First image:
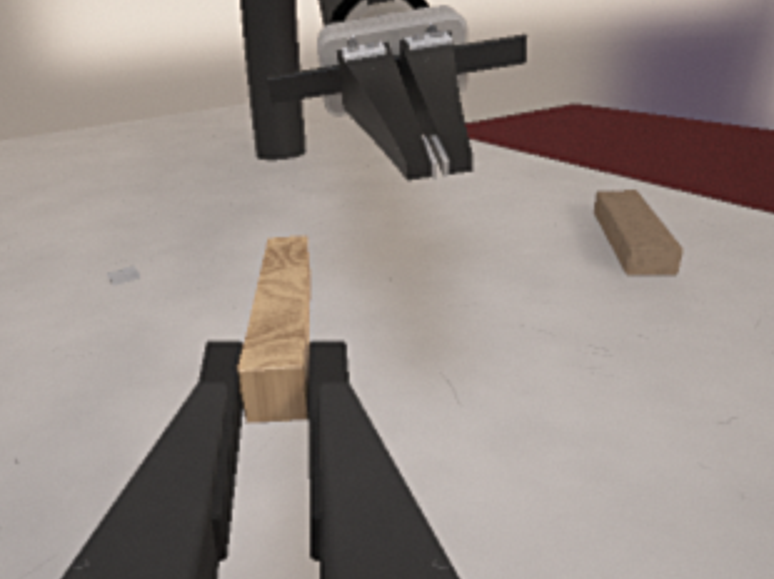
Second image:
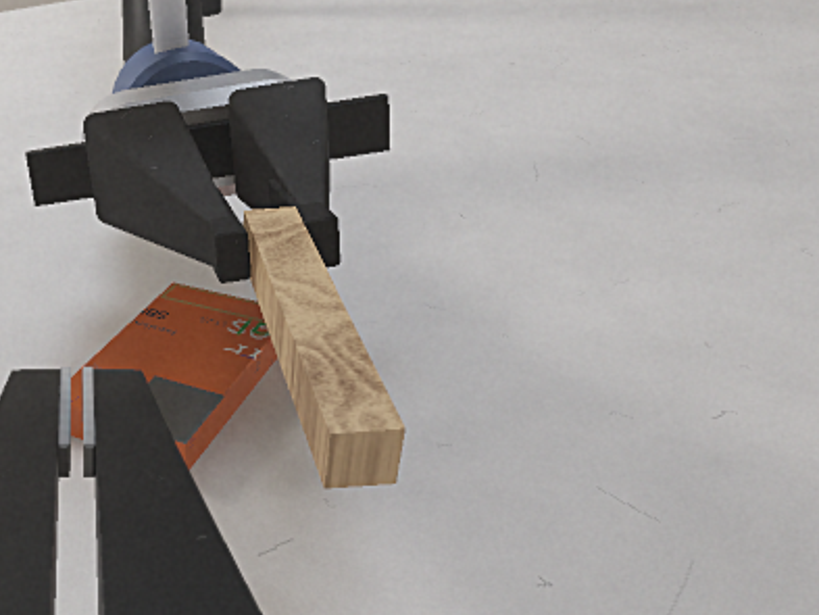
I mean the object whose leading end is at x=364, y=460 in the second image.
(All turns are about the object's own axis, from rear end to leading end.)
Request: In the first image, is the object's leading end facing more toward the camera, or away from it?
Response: Away
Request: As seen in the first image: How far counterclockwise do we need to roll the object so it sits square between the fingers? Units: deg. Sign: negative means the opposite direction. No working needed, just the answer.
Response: -5
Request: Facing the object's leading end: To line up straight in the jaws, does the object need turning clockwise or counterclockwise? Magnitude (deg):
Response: Counterclockwise, 5 deg
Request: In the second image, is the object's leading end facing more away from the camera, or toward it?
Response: Toward
